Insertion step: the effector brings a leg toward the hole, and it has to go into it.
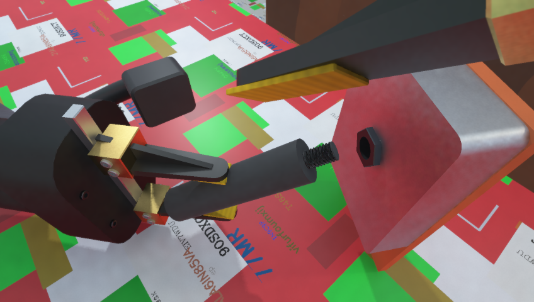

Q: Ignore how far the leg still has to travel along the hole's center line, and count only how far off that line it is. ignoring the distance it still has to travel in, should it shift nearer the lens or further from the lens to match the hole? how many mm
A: further from the lens, 5 mm

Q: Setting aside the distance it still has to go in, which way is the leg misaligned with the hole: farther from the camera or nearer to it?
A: Nearer

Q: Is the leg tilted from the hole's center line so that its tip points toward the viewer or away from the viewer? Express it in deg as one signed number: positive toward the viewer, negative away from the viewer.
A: 33

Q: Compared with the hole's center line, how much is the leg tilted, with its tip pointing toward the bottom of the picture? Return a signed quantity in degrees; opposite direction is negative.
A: -11

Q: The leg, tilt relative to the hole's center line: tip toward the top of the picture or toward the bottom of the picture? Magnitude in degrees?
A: Up, 11°
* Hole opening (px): [364, 148]
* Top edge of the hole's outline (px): [362, 136]
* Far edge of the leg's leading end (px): [337, 149]
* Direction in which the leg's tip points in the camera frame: [0.85, -0.32, -0.42]
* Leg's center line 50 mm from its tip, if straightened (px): [228, 165]
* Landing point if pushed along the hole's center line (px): [369, 145]
